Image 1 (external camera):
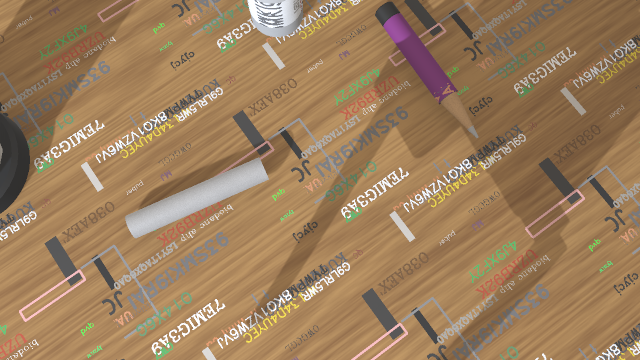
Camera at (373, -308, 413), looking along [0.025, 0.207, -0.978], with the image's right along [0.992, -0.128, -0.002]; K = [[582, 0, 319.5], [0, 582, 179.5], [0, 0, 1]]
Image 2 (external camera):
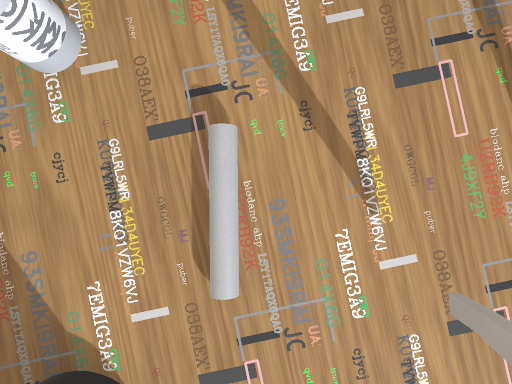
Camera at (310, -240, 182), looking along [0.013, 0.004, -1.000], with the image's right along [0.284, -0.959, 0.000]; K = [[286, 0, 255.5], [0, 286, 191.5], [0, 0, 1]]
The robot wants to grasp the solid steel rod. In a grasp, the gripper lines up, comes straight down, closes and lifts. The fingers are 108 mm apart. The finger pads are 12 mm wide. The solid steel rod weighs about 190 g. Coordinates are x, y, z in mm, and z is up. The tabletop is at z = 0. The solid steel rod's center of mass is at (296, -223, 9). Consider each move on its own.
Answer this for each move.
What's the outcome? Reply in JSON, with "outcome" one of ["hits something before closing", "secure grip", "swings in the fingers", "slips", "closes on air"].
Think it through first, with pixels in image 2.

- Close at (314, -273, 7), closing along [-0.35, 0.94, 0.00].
Open fingertips: (221, 211) and (397, 198)
Their height above the table: 7 mm
Way in: a finger hits the solid steel rod at (219, 220).
Answer: {"outcome": "hits something before closing"}

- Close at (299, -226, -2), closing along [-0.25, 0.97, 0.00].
Open fingertips: (146, 203) and (314, 208)
Their height above the table: -2 mm
Way in: a finger hits the table at (145, 210).
Answer: {"outcome": "hits something before closing"}

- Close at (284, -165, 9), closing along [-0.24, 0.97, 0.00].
Open fingertips: (37, 198) and (215, 207)
Their height above the table: 9 mm
Way in: a finger hits the solid steel rod at (222, 198).
Answer: {"outcome": "hits something before closing"}
